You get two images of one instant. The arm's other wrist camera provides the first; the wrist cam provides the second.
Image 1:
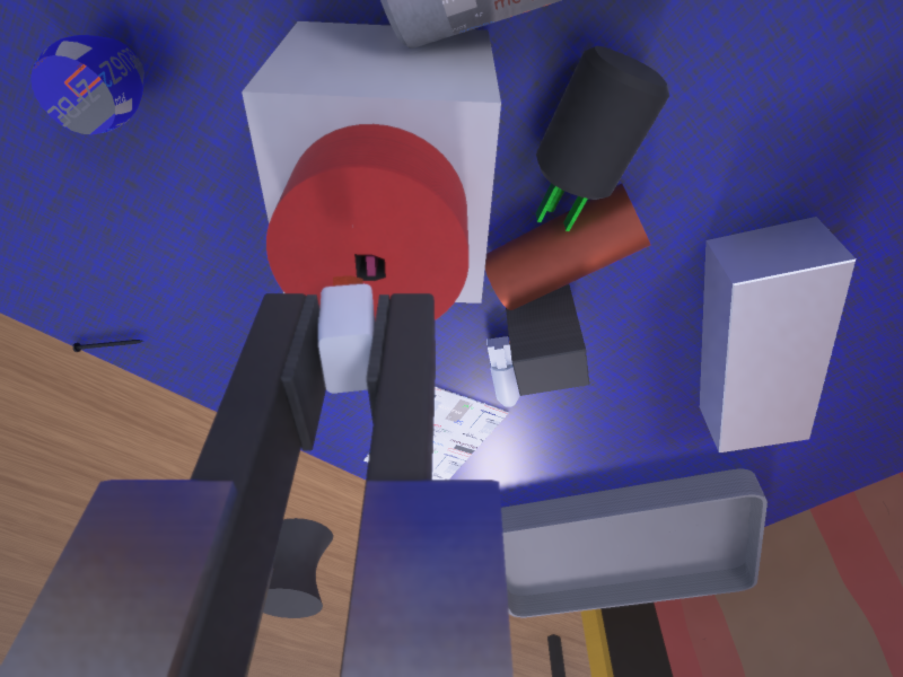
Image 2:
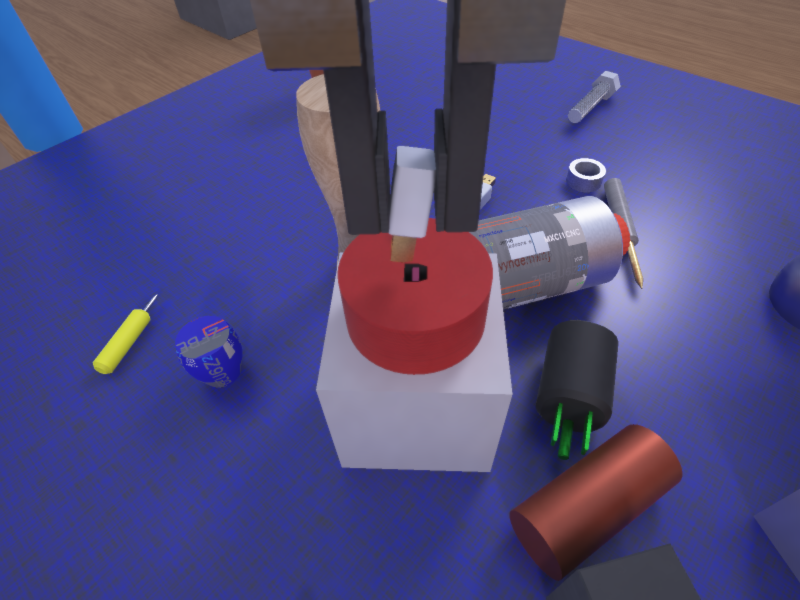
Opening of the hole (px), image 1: (370,268)
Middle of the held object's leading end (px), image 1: (349,289)
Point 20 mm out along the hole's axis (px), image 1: (361,315)
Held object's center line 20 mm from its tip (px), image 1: (349,329)
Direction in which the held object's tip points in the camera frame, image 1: [-0.15, -0.53, 0.83]
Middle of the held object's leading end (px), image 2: (401,255)
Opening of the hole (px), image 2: (415,272)
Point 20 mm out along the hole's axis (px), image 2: (415,229)
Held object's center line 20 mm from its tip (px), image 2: (409,202)
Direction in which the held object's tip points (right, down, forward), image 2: [-0.12, 0.76, 0.64]
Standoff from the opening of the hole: 8.8 mm
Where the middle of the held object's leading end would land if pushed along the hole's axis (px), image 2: (402,273)
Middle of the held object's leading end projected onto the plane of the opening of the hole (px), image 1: (353,269)
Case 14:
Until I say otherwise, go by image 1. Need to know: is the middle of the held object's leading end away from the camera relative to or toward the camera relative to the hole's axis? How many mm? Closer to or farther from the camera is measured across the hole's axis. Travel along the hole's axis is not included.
1.6 mm away
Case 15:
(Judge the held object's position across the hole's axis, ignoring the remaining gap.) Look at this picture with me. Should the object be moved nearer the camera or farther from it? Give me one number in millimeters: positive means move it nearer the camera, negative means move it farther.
+1.6 mm
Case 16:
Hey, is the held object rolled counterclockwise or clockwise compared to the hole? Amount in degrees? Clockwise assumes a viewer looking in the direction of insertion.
2° counterclockwise
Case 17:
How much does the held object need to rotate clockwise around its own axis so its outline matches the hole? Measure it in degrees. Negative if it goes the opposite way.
2
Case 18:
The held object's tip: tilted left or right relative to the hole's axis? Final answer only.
Left
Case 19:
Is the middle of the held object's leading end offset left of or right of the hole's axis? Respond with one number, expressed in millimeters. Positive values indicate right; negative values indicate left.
-4.3
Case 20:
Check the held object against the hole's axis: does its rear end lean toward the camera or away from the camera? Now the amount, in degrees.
12° toward
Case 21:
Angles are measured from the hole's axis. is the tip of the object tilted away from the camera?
yes
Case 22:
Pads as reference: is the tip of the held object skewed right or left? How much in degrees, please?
9° left
